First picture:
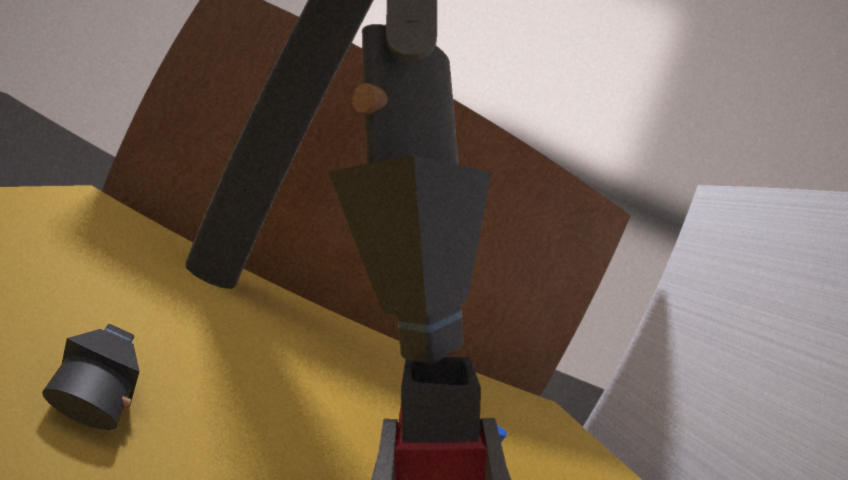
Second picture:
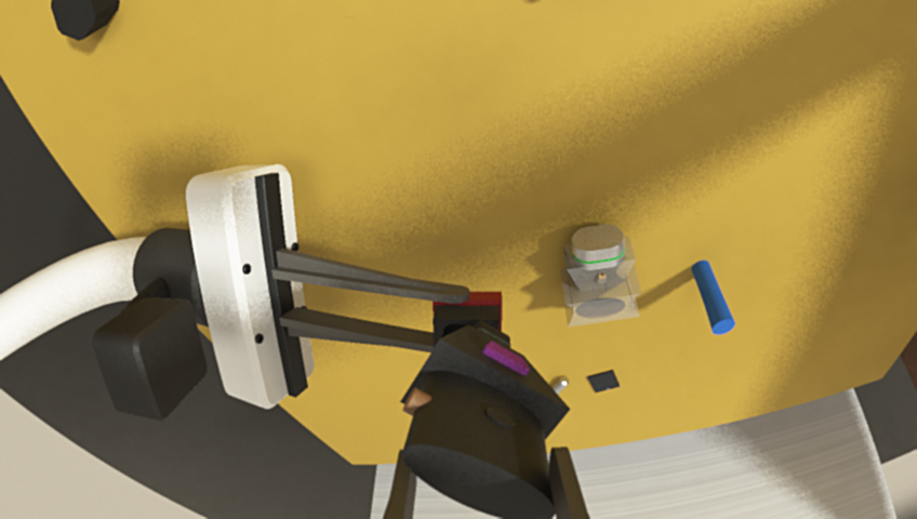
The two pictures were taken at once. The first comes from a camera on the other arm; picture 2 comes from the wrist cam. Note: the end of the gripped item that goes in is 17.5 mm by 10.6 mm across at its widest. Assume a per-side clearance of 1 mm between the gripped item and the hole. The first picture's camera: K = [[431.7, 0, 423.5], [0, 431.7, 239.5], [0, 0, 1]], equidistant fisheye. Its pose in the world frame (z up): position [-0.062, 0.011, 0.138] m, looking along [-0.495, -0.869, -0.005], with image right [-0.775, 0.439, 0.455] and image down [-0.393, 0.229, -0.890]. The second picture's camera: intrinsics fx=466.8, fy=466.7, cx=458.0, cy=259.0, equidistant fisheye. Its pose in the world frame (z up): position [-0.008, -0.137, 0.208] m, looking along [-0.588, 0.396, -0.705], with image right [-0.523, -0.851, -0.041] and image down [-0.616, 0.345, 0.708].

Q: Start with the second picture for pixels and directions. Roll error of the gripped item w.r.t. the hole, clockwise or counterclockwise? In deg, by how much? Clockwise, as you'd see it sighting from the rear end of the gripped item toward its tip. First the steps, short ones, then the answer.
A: Across its tip, its midline runs from (467, 328) to (507, 350)
Matched to the hole, that would run from (464, 339) to (511, 339)
So it's rolled about 31° clockwise
Final answer: clockwise, 31 degrees

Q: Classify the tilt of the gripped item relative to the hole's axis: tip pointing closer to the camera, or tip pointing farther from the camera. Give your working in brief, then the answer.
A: If it were straight, the gripped item would be seen about 28° from end-on
It's seen about 24° from end-on
Its rear end leans 28 - 24 = 4° closer to the camera, so its tip points farther from the camera
Final answer: farther

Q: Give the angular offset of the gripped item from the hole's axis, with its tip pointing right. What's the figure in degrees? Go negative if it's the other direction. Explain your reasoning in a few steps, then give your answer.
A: Tip at (487, 339)
50 mm back along its center line: (484, 418)
If it were straight, that would be at (487, 429)
The difference has a component of 3.6 px left
At about 3.94 px/mm, that's 3.6 / 3.94 = 0.9 mm
Its rear end leans asin(0.9 / 50) = 1° that way, so its tip points right
Final answer: 1

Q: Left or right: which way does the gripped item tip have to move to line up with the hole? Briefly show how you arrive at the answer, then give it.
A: Tip at (487, 339), hole at (466, 340)
Gap along the axis ≈ 2.4 mm
Pushed straight in, it lands at (487, 336)
Its miss has a component of 21.5 px right
Scale that way ≈ 2.82 px/mm
Offset = 21.5 / 2.82 = 7.6 mm
Final answer: left

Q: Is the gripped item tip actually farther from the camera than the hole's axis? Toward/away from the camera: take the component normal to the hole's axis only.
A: no

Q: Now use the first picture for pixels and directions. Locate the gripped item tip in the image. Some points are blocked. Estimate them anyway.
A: (430, 352)

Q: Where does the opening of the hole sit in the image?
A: (439, 371)

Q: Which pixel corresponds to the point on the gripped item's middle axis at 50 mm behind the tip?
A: (416, 148)

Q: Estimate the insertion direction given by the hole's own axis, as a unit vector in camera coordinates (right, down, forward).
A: [0.00, 1.00, 0.01]

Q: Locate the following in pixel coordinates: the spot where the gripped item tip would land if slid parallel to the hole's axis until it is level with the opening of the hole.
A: (430, 361)

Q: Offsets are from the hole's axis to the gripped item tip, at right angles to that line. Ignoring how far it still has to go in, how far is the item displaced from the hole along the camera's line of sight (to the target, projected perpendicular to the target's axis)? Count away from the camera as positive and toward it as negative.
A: +7.7 mm

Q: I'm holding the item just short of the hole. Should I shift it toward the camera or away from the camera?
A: I should shift it toward the camera.
